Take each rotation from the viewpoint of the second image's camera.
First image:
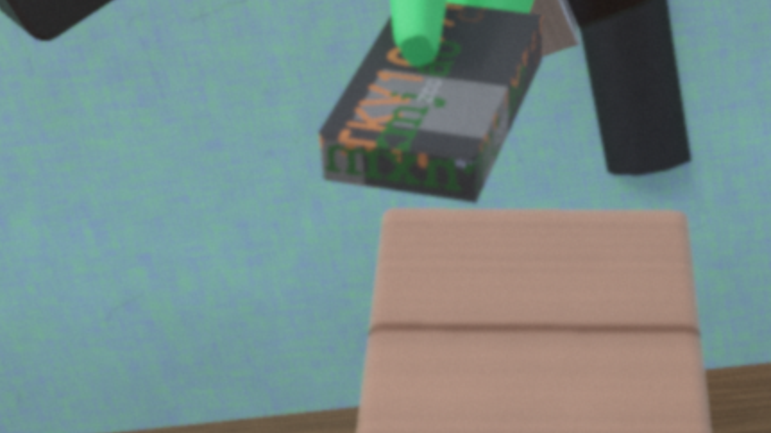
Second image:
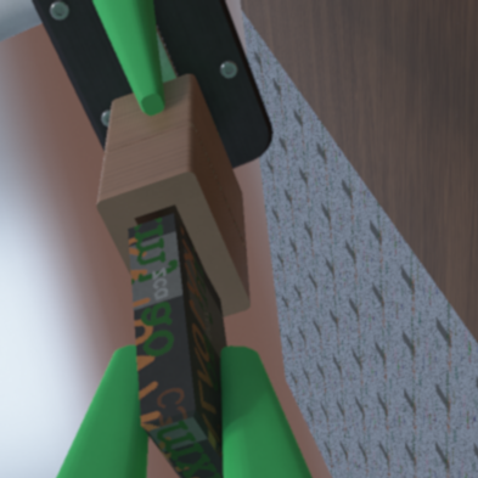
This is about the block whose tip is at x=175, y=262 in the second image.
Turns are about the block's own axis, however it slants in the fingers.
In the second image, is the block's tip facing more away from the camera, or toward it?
Away
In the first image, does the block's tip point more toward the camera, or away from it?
Toward
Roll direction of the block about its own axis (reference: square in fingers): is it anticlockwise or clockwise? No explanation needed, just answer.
Anticlockwise
